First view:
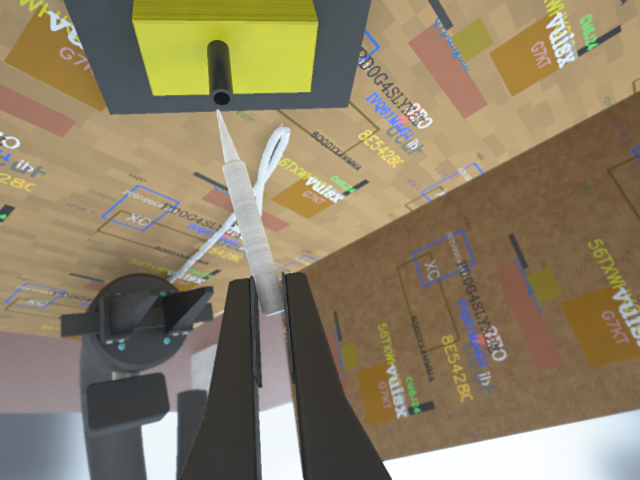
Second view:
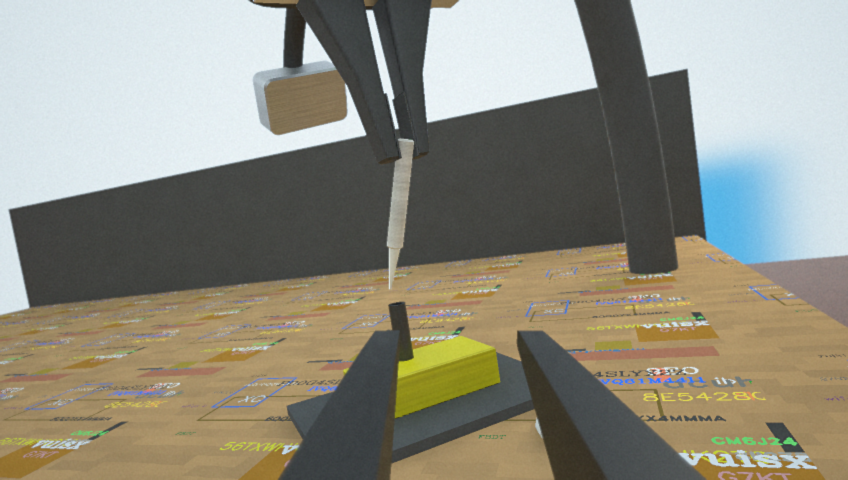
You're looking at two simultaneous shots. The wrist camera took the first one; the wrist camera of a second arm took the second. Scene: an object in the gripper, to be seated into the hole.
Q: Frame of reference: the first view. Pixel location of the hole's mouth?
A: [221, 98]
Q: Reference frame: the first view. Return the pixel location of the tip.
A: [217, 110]
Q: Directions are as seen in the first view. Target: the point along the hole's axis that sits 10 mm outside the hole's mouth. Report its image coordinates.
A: [223, 117]
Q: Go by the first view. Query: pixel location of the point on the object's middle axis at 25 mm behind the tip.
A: [234, 170]
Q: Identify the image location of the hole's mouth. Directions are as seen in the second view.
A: [396, 303]
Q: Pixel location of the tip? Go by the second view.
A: [390, 289]
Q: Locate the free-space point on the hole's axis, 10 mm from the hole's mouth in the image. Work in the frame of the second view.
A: [393, 285]
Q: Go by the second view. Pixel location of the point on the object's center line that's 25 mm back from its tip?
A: [395, 243]
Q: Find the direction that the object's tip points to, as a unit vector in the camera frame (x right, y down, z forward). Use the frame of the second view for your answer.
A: [-0.11, 0.97, 0.22]
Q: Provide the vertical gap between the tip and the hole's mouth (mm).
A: 8.1
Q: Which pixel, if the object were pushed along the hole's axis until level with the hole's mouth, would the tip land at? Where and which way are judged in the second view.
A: [392, 304]
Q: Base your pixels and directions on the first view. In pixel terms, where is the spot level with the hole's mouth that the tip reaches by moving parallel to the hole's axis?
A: [216, 95]
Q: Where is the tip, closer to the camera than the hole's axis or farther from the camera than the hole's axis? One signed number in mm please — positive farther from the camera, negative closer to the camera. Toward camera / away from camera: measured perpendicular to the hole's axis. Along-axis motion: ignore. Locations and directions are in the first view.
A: -1.5
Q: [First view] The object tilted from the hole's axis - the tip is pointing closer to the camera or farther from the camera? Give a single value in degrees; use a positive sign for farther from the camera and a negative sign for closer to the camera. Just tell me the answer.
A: -14.0
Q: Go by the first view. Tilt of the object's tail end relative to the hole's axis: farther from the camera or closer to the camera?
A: Farther
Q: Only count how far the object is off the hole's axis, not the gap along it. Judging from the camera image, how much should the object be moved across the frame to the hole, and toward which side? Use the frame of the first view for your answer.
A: 1.8 mm toward the right
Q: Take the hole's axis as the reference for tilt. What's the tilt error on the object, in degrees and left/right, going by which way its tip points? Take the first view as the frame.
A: 10.4° left
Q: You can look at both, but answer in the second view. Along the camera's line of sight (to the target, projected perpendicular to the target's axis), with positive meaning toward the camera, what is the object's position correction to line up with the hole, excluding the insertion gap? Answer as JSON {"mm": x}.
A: {"mm": 0.9}
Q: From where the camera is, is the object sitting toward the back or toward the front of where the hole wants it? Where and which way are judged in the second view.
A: back
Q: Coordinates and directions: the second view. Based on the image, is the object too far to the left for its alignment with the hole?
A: Yes
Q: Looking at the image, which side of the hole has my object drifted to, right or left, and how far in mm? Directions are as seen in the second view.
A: Left, 2.2 mm
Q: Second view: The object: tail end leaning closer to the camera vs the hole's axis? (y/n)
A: Yes
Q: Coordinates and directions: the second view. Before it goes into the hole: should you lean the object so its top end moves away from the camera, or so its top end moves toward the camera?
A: away
